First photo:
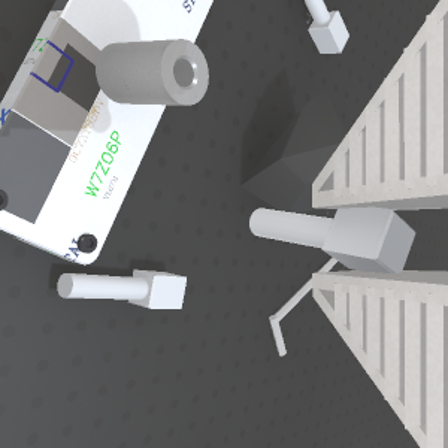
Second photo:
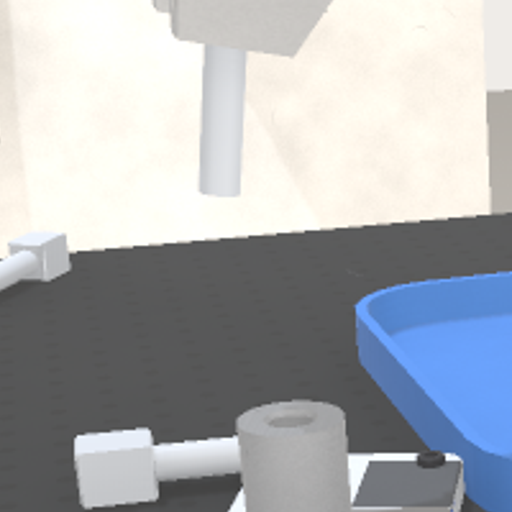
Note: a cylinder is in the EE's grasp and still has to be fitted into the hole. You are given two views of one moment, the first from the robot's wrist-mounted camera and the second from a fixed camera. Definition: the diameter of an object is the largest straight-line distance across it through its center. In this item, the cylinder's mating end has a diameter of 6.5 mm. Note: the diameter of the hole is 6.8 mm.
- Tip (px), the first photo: [260, 222]
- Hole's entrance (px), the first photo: [186, 72]
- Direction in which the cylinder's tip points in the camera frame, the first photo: [-0.77, -0.15, 0.62]
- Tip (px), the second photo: [219, 193]
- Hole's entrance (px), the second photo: [290, 418]
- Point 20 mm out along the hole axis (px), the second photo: [278, 285]
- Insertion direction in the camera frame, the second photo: [0.02, 0.92, 0.39]
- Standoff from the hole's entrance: 26.9 mm
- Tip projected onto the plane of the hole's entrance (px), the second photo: [236, 356]
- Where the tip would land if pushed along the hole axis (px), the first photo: [178, 209]

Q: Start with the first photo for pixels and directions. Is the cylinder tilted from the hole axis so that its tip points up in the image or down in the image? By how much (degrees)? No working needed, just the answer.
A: 1° down

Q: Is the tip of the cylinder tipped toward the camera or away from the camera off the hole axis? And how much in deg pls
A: 8° away

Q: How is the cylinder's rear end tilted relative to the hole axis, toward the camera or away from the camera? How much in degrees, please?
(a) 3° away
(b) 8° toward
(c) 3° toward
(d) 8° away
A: b

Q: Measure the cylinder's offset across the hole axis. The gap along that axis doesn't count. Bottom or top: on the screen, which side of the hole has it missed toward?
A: bottom

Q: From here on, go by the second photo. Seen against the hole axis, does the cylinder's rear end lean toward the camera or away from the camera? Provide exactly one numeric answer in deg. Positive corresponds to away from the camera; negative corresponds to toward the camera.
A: 1
